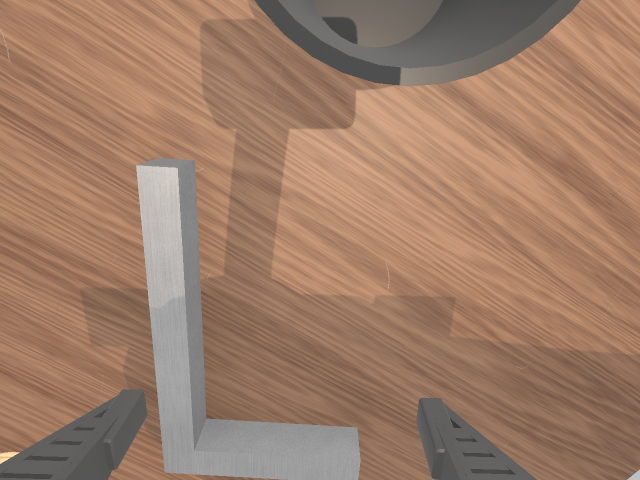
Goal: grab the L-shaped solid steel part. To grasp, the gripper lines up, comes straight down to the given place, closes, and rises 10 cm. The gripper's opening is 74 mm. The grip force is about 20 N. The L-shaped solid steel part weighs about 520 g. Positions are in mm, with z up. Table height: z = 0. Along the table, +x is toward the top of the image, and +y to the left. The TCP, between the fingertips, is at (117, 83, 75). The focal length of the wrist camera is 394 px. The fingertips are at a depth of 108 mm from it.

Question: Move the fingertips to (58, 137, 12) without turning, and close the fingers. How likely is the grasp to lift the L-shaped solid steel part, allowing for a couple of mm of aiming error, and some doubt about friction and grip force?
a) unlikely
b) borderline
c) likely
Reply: c

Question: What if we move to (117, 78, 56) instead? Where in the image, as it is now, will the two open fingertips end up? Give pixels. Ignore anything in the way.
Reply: (187, 359) and (418, 366)

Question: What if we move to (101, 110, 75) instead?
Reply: (62, 446) and (318, 454)
